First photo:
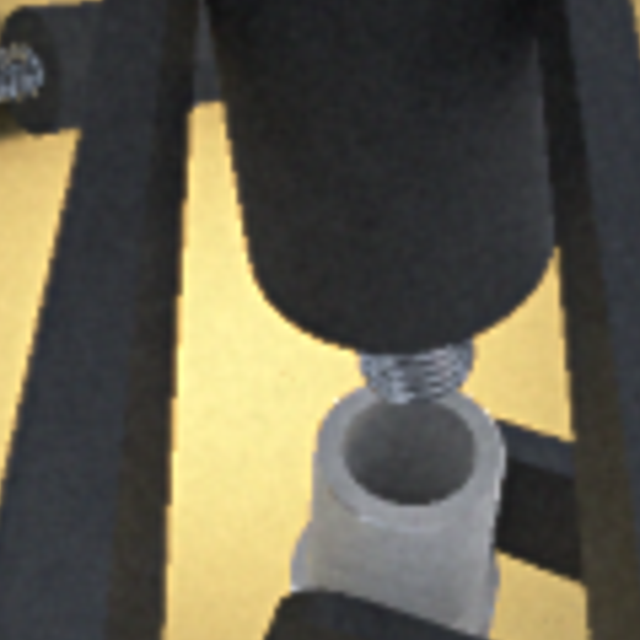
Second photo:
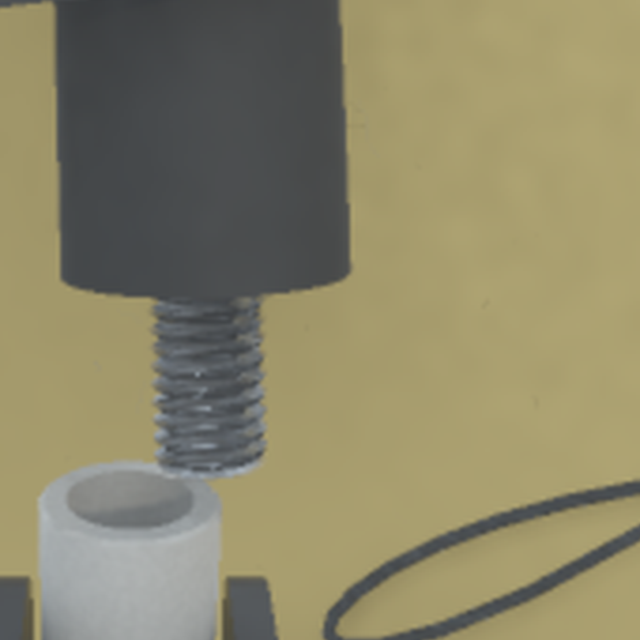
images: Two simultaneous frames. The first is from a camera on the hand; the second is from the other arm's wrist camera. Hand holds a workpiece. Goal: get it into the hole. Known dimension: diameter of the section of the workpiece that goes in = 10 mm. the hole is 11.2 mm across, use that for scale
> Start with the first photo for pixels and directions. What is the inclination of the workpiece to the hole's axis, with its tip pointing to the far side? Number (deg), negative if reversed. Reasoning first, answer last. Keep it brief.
If it were straight, the workpiece would be seen about 38° from end-on
It's seen about 37° from end-on
Its rear end leans 38 - 37 = 1° to the near side, so its tip points to the far side
So: +1

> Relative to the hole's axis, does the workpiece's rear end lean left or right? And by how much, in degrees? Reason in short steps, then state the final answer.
Tip at (417, 361)
30 mm back along its center line: (386, 114)
If it were straight, that would be at (446, 111)
The difference has a component of 58.7 px left
At about 13.72 px/mm, that's 58.7 / 13.72 = 4.3 mm
Its rear end leans asin(4.3 / 30) = 8° that way, so its tip points right
So: 8° left

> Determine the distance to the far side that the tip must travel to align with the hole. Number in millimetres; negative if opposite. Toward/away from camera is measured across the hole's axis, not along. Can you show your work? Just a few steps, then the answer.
The first photo: tip at (417, 361), hole at (409, 449)
The second photo: tip at (210, 462), hole at (130, 498)
Let g be the gap along the axis, d the offset away from the first photo's camera, and s the offset to the right in the first photo
s ≈ -0.3 mm
In the first photo it looks 7.4 mm out along the axis: 0.58 g + 0.82 d = 7.4
In the second photo it looks 3.2 mm out along the axis: 0.89 g + 0.1 d - 0.44 s = 3.2
Solving: g = 2.6 mm, d = 7.2 mm
So: -7.2

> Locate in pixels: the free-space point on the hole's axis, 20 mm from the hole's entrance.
(428, 298)

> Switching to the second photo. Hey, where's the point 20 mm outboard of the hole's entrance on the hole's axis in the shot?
(132, 278)

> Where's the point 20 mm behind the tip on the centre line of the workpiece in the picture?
(204, 234)

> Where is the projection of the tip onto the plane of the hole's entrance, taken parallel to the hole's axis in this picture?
(209, 490)

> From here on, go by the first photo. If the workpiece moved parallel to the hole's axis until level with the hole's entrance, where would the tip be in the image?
(415, 381)
